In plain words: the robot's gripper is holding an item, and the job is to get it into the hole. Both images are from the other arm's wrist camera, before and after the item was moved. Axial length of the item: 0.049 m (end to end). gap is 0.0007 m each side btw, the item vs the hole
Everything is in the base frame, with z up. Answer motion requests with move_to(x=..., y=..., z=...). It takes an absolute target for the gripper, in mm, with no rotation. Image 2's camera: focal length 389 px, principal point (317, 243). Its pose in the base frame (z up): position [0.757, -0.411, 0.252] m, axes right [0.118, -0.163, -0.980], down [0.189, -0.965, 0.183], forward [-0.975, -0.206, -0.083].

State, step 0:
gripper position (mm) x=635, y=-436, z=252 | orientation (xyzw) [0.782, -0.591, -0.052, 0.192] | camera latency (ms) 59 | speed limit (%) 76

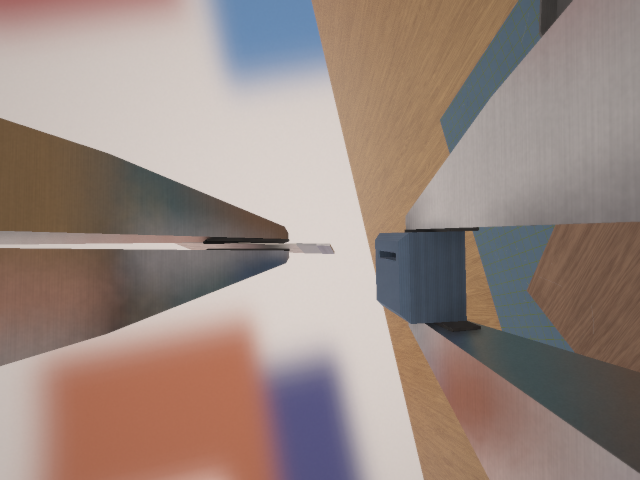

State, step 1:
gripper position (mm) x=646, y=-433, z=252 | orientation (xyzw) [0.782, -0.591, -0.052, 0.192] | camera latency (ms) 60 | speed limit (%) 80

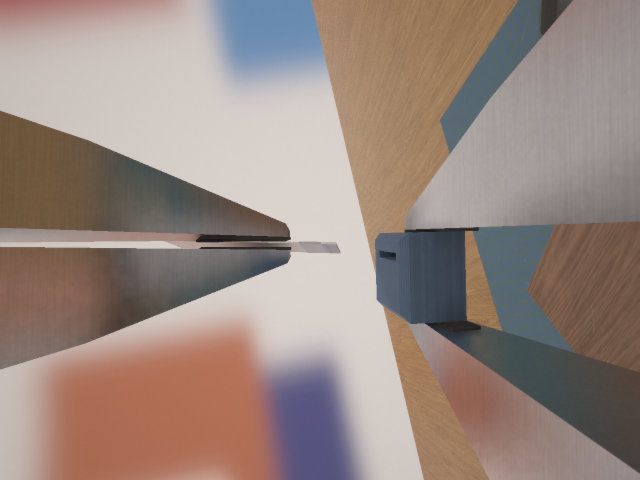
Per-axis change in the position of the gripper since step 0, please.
x=11, y=3, z=0
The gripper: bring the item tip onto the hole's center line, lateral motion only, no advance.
move_to(x=654, y=-434, z=252)
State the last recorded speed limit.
80%
